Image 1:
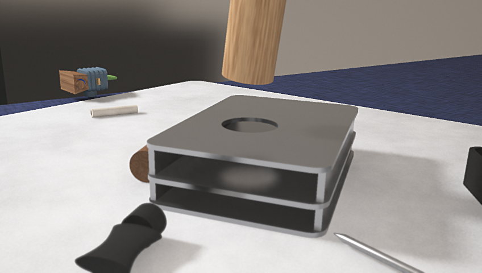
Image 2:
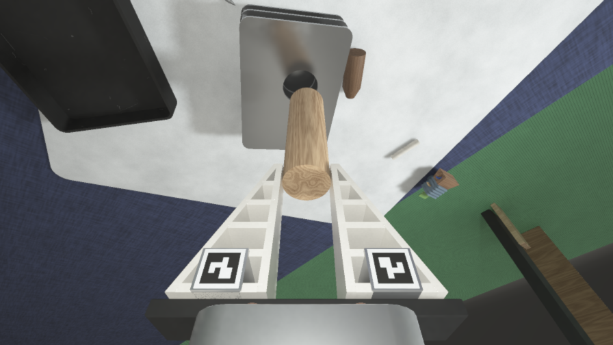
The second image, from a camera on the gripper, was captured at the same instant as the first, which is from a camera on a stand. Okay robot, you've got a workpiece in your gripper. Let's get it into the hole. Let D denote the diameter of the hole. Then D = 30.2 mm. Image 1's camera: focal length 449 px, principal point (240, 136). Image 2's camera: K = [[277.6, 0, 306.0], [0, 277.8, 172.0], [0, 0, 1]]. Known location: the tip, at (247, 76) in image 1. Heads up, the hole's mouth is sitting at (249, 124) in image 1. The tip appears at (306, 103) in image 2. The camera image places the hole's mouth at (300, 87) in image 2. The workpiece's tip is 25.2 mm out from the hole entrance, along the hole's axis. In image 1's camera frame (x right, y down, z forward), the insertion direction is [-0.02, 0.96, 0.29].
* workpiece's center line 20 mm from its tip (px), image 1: (253, 37)
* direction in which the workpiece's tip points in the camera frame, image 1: [-0.13, 0.91, 0.39]
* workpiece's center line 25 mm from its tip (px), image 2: (306, 119)
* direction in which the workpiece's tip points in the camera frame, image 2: [0.00, -0.66, 0.75]
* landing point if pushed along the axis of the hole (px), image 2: (302, 87)
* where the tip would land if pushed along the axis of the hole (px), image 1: (246, 123)
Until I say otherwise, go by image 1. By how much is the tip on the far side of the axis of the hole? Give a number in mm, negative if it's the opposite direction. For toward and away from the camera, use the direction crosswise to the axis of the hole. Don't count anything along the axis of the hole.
+1.2
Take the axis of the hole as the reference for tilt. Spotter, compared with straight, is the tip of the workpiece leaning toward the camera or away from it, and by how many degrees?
Away from the camera, 6°
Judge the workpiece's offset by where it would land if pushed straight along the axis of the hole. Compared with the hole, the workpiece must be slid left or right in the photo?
Right
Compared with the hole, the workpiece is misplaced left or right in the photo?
Left
